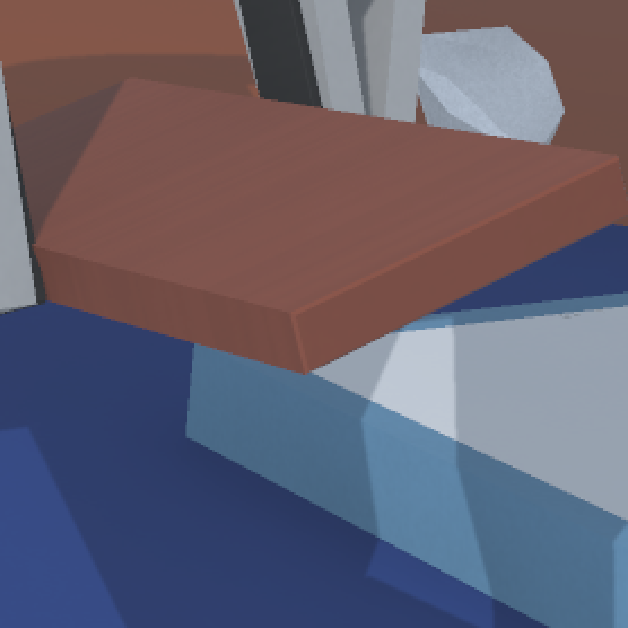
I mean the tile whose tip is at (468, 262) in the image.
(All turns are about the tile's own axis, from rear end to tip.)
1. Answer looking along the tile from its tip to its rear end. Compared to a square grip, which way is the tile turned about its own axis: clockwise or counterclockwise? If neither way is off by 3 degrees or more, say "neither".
counterclockwise
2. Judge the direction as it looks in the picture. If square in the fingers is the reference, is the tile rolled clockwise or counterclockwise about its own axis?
counterclockwise
